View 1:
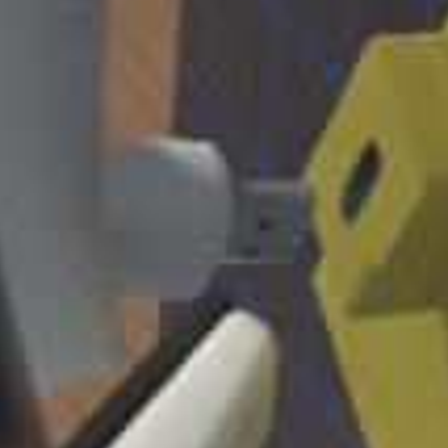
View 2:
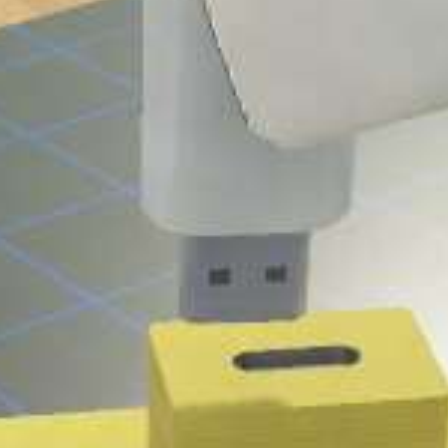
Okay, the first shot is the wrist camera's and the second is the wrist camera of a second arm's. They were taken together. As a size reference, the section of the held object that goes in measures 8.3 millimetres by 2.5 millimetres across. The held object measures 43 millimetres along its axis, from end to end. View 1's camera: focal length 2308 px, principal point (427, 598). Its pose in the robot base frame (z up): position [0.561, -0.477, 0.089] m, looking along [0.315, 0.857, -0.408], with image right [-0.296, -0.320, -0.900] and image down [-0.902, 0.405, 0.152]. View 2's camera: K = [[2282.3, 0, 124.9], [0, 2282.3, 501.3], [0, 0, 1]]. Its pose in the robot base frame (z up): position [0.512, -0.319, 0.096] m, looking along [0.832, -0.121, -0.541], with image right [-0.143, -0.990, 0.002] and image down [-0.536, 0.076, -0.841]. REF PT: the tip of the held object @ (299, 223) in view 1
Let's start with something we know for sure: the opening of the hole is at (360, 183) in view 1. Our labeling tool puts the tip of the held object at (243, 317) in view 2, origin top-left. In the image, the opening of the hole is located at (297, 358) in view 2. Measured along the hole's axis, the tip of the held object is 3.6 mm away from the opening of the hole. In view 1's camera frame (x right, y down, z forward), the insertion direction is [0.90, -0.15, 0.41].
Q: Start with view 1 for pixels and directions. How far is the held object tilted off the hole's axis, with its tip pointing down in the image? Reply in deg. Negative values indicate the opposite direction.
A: 5
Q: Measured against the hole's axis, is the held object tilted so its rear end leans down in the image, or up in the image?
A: up
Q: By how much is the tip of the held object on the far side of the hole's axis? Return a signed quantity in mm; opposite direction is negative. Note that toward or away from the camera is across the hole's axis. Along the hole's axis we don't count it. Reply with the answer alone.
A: 3
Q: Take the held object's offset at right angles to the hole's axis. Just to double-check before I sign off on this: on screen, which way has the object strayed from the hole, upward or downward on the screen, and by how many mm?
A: Downward, 2 mm
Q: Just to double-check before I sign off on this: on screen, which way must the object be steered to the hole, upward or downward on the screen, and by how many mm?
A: Upward, 2 mm
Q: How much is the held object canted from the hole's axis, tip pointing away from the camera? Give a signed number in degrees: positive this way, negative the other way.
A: -2
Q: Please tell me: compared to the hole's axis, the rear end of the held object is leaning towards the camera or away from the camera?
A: away
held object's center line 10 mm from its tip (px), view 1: (163, 222)
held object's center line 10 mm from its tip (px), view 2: (247, 168)
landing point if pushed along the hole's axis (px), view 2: (241, 366)
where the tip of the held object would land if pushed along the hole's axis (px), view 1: (346, 219)
